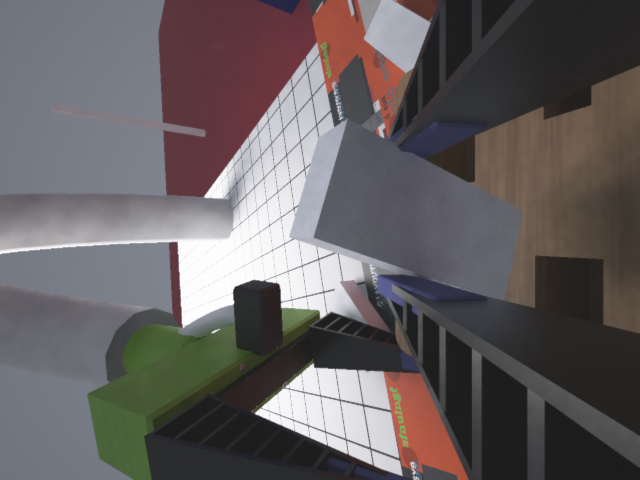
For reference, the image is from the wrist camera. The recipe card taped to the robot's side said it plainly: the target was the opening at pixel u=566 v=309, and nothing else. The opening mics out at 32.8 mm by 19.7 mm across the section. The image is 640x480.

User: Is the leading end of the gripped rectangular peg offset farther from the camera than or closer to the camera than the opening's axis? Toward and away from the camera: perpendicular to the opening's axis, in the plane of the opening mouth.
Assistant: Farther
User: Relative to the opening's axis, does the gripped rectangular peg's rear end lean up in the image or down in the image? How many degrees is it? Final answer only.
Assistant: Up, 16.9°
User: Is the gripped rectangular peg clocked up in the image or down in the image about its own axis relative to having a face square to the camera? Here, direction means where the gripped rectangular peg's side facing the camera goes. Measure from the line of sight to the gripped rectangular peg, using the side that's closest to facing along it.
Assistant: Up
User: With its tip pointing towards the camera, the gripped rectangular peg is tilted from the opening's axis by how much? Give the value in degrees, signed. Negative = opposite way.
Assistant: -4.6
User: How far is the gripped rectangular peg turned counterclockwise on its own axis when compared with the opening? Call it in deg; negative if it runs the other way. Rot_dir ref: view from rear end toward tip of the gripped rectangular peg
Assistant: 0.0
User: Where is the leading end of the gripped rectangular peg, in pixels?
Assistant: [490, 255]
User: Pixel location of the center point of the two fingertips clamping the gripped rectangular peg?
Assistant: [394, 220]
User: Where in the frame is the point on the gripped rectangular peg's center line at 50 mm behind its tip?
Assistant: [368, 203]
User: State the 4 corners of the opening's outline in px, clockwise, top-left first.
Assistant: [534, 255], [603, 259], [603, 373], [534, 351]
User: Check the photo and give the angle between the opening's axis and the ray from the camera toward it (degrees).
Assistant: 31.2°
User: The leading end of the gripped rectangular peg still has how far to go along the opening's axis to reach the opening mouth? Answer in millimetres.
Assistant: 17 mm
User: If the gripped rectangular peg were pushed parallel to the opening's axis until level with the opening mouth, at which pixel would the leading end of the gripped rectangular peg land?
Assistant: [524, 253]
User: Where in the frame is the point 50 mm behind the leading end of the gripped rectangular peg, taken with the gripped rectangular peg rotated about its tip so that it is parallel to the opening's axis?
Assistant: [359, 259]
